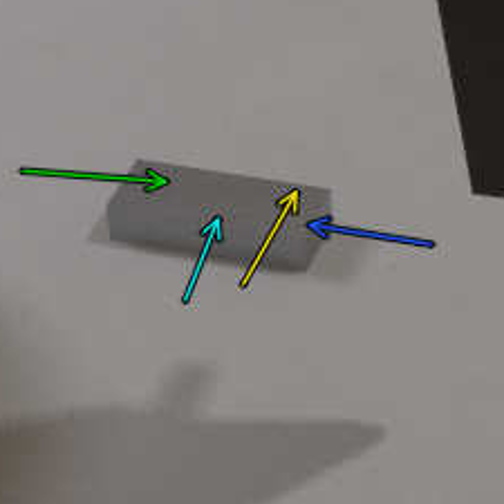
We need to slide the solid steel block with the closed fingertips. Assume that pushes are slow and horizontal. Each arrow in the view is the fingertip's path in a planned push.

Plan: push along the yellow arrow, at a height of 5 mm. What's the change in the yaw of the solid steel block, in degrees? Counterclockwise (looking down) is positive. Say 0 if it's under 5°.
50
